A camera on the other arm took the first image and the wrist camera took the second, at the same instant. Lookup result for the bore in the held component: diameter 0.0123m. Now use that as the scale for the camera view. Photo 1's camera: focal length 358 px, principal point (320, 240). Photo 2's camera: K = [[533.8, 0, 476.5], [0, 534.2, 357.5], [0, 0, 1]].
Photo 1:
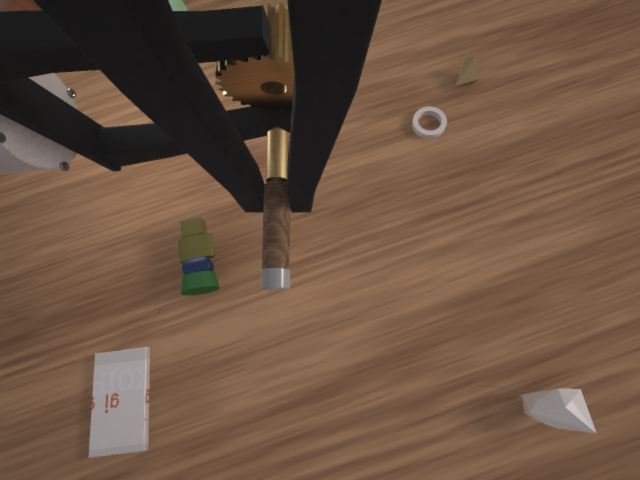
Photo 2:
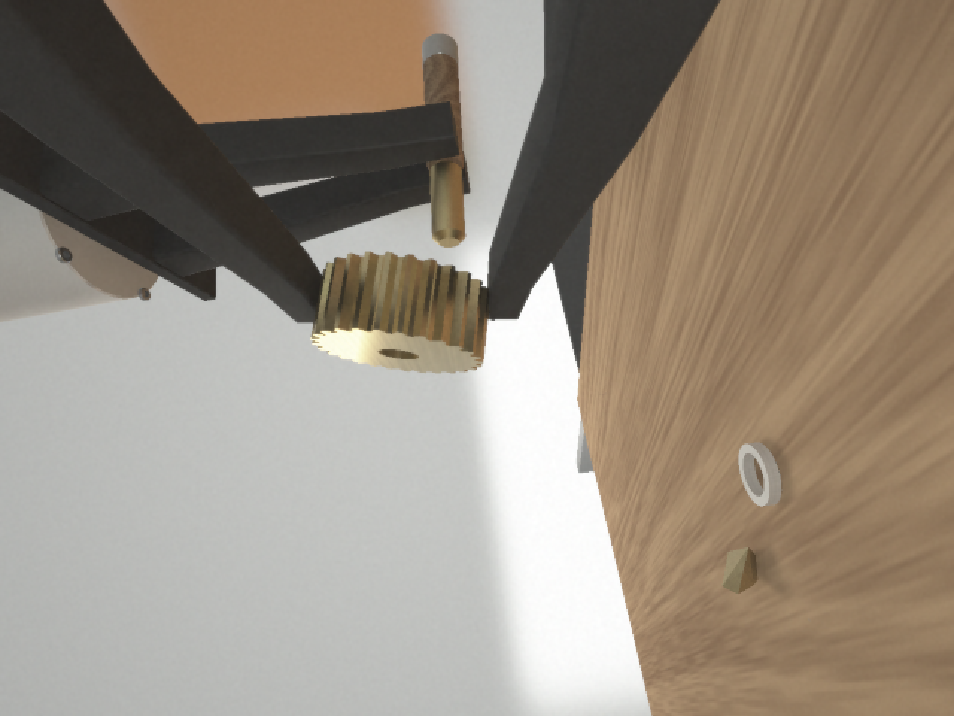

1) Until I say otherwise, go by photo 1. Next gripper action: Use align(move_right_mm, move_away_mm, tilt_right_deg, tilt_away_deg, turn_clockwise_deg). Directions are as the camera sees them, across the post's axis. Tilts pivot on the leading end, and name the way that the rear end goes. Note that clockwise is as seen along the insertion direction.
align(2.2, 13.1, 0, 10, 0)

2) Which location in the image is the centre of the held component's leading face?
(273, 88)

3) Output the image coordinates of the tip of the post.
(278, 131)

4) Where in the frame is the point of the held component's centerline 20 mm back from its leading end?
(274, 45)

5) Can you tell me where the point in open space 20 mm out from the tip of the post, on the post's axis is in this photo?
(278, 94)

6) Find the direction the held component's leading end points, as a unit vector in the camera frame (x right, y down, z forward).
[0.00, 1.00, -0.05]

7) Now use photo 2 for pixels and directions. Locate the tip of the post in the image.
(449, 242)

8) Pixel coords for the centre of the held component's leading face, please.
(408, 287)

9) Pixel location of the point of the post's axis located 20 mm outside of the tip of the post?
(452, 302)

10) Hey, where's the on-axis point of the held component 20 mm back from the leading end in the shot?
(399, 349)

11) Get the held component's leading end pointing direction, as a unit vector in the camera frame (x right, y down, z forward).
[0.11, -0.97, 0.23]

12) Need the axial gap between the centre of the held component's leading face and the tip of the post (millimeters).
13.7 mm

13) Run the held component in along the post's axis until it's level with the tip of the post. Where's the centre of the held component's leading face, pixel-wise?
(407, 247)

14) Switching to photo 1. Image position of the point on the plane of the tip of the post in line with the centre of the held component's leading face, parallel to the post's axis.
(273, 115)
